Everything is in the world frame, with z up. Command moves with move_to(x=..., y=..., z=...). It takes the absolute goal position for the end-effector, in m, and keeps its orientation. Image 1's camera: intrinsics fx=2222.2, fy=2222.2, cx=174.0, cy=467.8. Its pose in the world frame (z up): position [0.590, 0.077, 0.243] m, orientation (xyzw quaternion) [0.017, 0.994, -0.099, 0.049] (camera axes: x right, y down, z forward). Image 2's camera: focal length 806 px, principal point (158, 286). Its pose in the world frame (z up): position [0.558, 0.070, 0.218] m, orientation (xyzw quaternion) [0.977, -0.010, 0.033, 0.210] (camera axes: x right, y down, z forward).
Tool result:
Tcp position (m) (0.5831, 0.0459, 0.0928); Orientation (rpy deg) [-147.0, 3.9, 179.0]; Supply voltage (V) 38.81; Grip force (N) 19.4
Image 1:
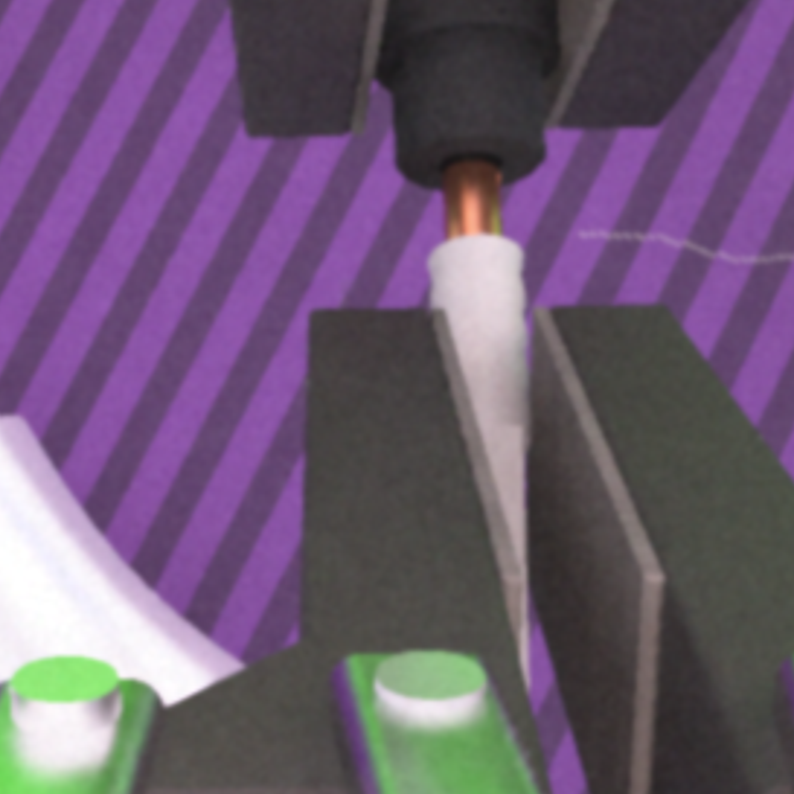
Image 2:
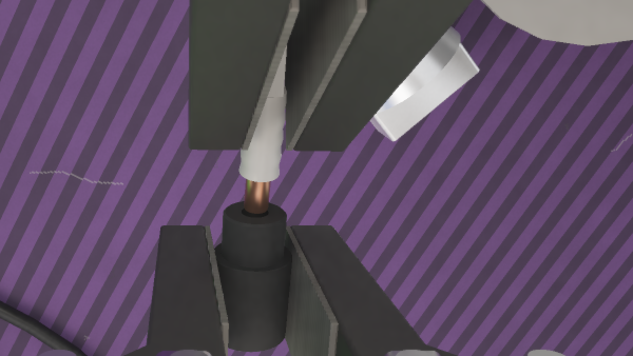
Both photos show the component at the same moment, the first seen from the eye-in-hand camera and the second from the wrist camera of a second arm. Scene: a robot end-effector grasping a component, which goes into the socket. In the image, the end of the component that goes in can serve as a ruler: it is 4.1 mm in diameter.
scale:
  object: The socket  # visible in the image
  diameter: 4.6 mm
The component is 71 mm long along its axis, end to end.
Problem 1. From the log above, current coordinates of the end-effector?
(0.5831, 0.0459, 0.0928)
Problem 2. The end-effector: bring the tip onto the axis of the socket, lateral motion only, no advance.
move_to(x=0.5830, y=0.0459, z=0.0926)
